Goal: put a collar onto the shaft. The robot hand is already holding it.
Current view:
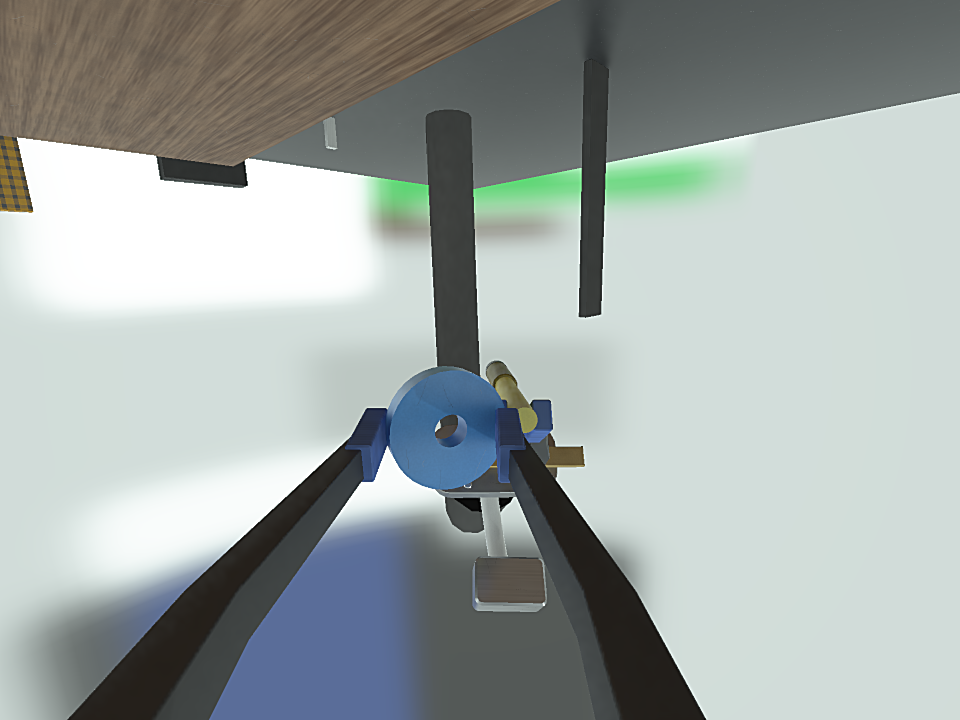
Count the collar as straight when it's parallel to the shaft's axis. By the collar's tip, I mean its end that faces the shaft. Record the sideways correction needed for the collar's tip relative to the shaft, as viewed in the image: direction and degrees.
Right, 18°
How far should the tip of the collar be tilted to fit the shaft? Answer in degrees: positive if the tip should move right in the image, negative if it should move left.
+18°
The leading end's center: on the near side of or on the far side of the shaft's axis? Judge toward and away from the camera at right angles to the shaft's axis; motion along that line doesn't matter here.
Near side
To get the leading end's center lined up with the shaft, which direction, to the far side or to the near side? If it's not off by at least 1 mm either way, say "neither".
Far side
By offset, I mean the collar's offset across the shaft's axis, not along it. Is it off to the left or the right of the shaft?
left
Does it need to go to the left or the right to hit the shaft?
right
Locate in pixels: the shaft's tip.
(524,420)
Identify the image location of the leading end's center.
(443,423)
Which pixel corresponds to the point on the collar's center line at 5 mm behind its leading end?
(447,427)
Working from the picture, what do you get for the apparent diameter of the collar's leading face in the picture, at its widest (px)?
117 px
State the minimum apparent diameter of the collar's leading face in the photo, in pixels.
106 px
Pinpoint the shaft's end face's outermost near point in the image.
(521,407)
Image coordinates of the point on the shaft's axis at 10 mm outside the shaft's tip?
(528,428)
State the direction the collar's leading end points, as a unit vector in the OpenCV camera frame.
[-0.37, -0.15, 0.92]
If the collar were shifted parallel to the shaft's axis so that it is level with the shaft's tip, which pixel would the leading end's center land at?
(443,418)
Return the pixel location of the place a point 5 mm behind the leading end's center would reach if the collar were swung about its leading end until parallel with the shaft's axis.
(442,427)
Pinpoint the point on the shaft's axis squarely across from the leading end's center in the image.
(527,425)
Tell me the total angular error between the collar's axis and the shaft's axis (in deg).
18 degrees
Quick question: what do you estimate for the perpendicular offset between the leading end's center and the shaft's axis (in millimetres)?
31 mm
